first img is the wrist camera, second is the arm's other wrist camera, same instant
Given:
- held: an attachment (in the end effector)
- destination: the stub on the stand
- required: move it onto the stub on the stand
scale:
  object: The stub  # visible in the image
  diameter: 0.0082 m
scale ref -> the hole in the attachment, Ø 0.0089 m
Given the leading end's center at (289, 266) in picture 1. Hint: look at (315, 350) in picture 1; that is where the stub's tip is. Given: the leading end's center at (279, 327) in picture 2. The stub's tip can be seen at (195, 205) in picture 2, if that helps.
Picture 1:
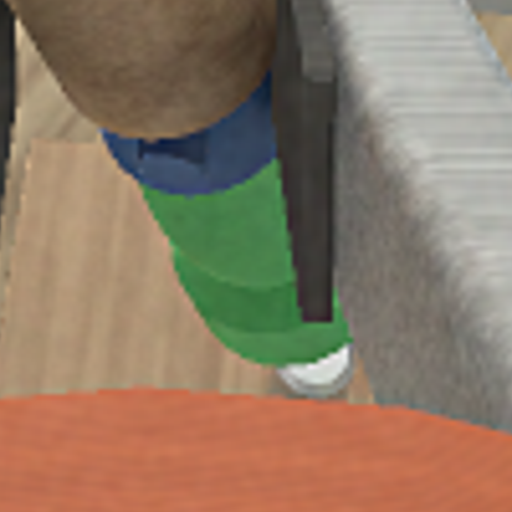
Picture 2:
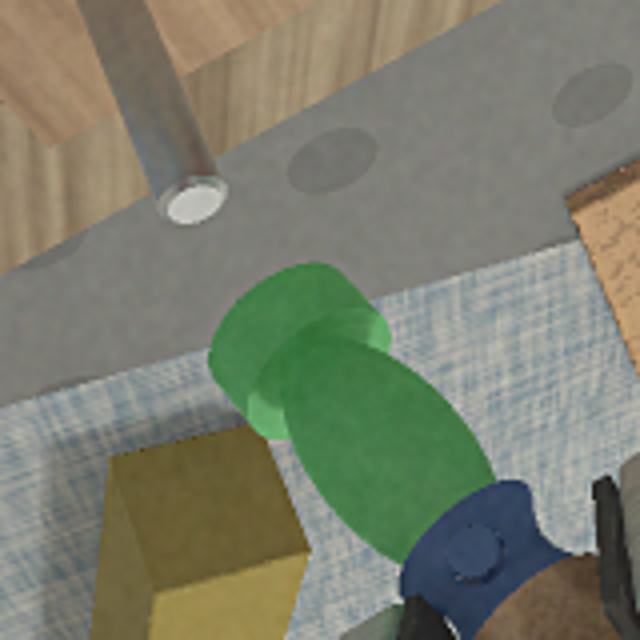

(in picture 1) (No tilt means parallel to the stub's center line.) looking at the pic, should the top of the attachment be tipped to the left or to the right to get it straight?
right
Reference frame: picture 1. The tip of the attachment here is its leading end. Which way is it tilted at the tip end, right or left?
right
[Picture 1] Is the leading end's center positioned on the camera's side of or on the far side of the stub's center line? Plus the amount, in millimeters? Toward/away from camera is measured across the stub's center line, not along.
0.9 mm to the camera's side
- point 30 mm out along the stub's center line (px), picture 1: (337, 221)
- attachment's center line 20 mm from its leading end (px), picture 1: (240, 171)
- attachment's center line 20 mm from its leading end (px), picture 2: (384, 448)
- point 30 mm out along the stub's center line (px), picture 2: (281, 413)
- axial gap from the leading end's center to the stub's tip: 20.8 mm
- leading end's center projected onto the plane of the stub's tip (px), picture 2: (220, 187)
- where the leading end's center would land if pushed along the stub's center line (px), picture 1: (278, 352)
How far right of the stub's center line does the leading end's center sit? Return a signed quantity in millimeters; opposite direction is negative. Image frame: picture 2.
3.4
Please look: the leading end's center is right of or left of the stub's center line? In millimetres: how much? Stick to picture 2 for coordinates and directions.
3.4 mm right
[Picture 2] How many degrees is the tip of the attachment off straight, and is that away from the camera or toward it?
5°, away from the camera
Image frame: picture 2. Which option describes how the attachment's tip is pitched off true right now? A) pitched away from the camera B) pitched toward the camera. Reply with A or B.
A
